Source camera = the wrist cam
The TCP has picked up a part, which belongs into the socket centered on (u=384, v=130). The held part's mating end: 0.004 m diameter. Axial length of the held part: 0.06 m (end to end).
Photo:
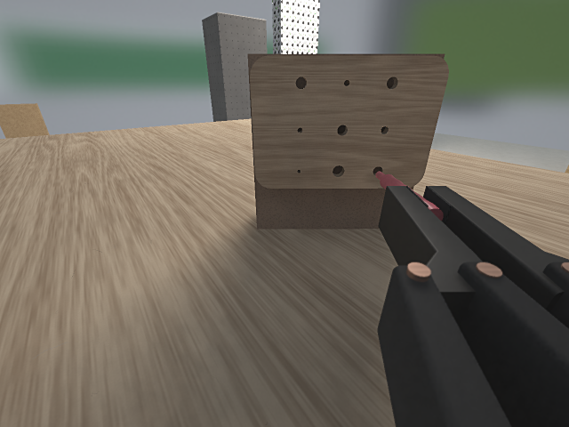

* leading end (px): (378, 174)
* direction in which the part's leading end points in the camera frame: [0.01, -0.39, 0.92]
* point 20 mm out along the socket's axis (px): (397, 136)
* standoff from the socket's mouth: 26.6 mm
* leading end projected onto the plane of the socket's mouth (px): (365, 162)
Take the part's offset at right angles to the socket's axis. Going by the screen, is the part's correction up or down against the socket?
The correction is up on the screen.
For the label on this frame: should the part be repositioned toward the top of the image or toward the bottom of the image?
Top
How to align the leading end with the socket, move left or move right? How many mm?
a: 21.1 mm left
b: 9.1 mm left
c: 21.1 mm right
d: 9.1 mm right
d
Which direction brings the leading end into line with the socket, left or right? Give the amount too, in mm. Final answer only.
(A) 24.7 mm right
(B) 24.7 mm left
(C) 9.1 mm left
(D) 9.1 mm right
D
